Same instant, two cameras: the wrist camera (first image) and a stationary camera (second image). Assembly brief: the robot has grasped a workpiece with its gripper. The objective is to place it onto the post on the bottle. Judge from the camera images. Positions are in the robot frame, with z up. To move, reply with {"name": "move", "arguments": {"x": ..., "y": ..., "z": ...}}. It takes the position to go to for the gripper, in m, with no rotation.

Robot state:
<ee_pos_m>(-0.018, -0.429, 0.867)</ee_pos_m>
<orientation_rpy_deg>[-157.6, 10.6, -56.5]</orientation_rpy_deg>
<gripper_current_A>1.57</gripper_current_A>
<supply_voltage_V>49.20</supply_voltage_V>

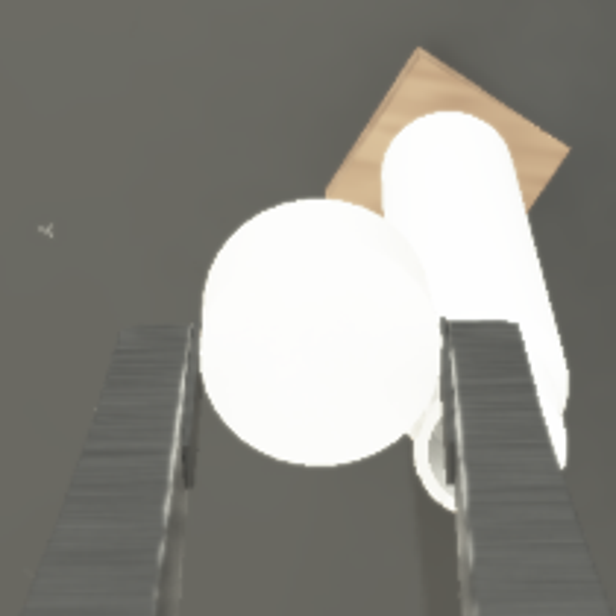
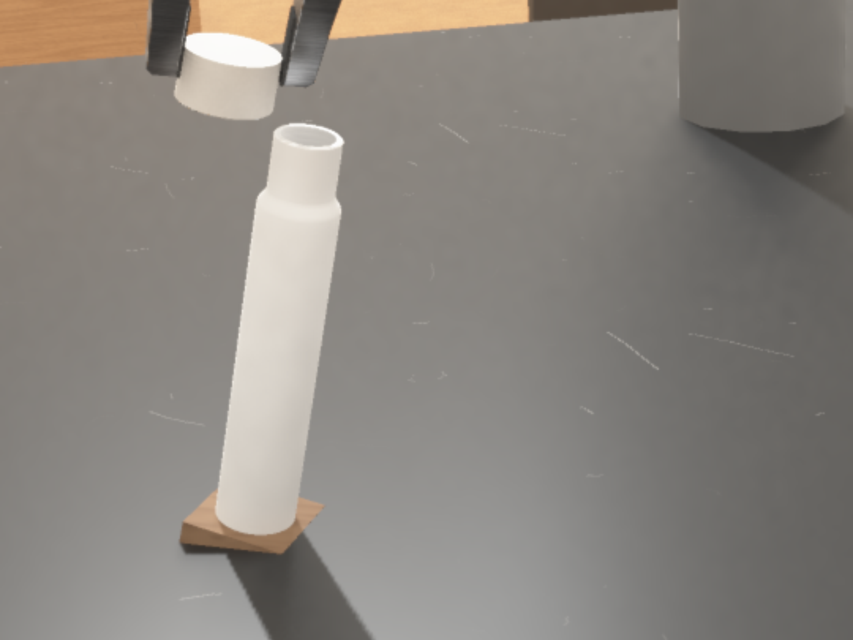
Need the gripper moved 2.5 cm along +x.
{"name": "move", "arguments": {"x": 0.007, "y": -0.429, "z": 0.867}}
